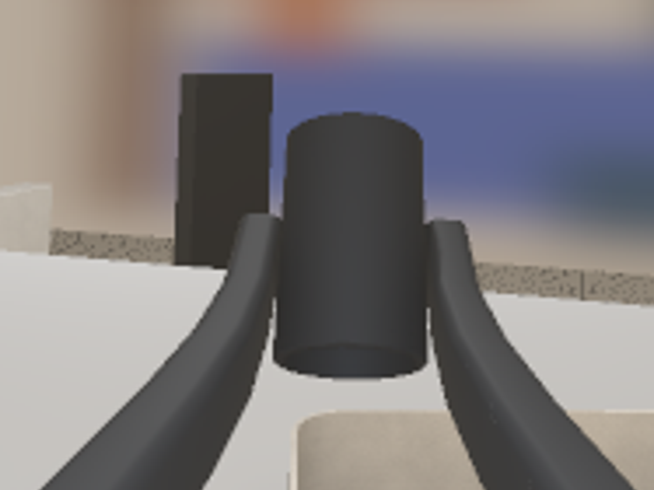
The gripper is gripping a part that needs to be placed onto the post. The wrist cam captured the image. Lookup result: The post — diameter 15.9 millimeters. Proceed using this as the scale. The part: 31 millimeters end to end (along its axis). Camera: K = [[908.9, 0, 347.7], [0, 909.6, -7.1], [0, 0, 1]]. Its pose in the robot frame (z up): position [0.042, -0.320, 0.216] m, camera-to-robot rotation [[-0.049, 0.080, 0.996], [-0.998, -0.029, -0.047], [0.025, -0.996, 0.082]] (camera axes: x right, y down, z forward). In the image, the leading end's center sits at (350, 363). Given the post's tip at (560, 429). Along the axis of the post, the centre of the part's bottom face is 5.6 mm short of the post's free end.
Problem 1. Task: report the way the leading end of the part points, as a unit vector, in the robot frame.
[-0.49, 0.02, -0.87]
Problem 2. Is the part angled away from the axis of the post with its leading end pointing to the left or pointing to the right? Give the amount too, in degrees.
right, 3 degrees
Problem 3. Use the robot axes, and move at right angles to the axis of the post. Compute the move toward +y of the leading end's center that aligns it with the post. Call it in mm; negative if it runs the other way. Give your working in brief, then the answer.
Move to the right ≈ 26.4 mm, along [-0.17, -0.99, 0.00]
Move away from the viewer ≈ -2.0 mm, along [0.99, -0.17, 0.00]
y: 26.4 × -0.99 + -2.0 × -0.17 = -25.8 mm
Answer: -25.8
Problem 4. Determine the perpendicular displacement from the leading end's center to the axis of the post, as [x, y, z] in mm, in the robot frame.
[-6.4, -25.7, 0.0]
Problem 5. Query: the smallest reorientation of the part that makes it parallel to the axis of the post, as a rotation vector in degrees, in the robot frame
[-1, -30, 0]
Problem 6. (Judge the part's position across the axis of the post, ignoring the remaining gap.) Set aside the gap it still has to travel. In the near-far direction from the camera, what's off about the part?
It's too far from the camera.
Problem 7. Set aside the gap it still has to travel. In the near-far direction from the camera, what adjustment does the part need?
Move it nearer the camera.
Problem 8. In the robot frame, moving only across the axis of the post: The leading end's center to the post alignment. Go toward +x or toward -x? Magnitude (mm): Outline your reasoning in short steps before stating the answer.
Move to the right ≈ 26.4 mm, along [-0.17, -0.99, 0.00]
Move away from the viewer ≈ -2.0 mm, along [0.99, -0.17, 0.00]
x: 26.4 × -0.17 + -2.0 × 0.99 = -6.5 mm
Answer: -x, 6.5 mm
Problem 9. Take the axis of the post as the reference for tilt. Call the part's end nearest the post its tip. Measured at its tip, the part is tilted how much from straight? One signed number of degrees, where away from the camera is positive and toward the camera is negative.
-29°
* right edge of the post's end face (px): (580, 431)
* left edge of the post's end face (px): (540, 428)
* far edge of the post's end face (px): (558, 422)
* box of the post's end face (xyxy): [540, 422, 580, 437]
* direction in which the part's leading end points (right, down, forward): [-0.02, 0.83, -0.56]
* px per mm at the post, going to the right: 8.3
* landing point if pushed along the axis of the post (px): (349, 408)
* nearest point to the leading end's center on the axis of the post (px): (560, 382)
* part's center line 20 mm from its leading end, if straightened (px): (354, 206)
